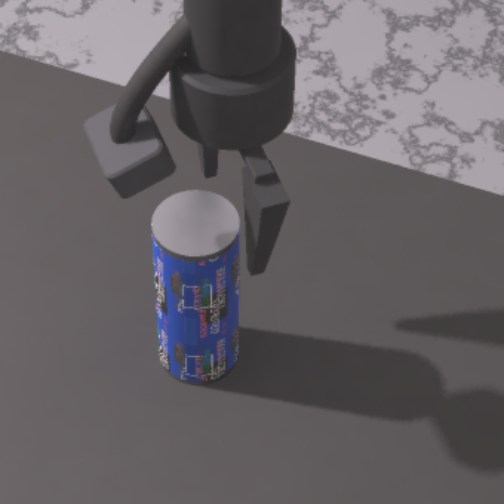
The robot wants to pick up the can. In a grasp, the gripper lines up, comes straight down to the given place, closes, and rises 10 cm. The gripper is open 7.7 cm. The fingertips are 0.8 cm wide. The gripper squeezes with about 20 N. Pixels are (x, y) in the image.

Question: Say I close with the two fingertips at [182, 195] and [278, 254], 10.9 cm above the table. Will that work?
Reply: No.
